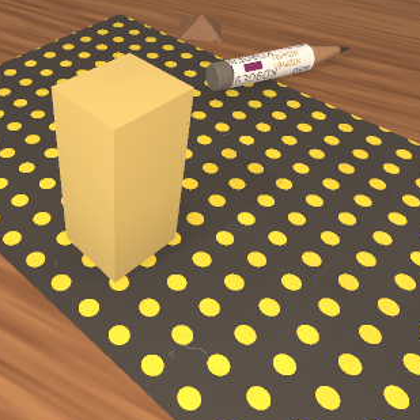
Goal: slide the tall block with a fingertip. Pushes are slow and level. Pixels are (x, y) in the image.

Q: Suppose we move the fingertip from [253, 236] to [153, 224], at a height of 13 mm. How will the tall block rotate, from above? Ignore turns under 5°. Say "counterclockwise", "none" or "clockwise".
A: counterclockwise
